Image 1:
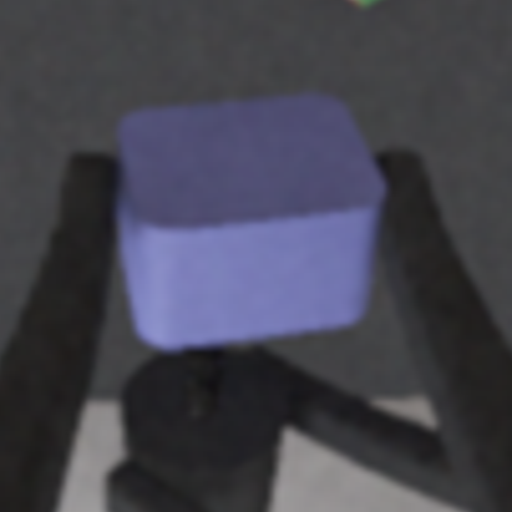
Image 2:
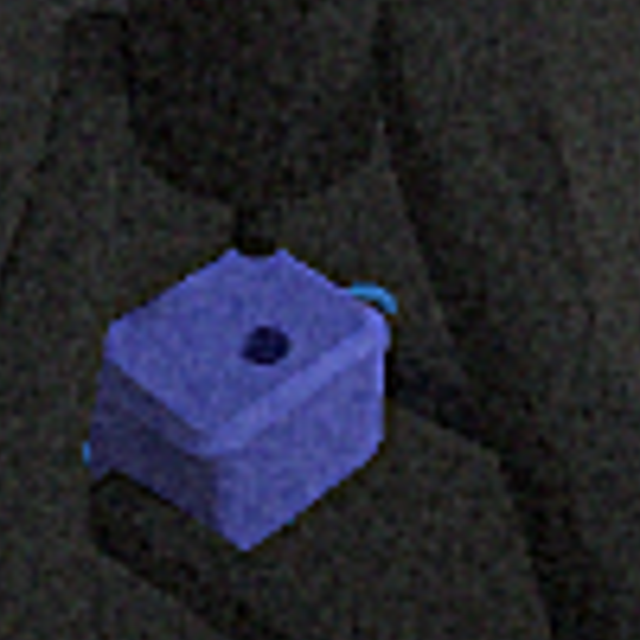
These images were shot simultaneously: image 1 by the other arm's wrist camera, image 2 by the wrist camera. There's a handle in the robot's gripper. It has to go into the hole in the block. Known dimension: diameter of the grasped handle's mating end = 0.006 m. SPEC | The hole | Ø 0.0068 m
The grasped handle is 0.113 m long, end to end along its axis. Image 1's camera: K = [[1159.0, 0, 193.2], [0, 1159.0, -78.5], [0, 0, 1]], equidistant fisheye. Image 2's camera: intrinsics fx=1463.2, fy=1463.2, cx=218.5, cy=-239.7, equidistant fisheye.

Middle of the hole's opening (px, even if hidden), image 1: [242, 305]
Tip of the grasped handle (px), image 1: [205, 333]
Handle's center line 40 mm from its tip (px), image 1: [201, 477]
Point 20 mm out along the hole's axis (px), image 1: [236, 390]
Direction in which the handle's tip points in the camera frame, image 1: [0.01, -0.89, -0.46]
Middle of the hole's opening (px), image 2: [263, 345]
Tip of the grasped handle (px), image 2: [258, 245]
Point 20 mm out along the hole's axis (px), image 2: [262, 226]
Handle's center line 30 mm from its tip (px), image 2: [252, 45]
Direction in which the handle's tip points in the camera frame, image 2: [0.04, 0.93, 0.38]
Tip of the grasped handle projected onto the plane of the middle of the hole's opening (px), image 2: [258, 309]
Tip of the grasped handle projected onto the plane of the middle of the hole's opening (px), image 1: [207, 284]
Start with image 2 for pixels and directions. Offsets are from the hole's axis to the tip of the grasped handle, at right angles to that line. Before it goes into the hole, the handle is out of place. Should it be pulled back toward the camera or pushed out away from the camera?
Pulled back
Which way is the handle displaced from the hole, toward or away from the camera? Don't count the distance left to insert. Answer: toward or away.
away
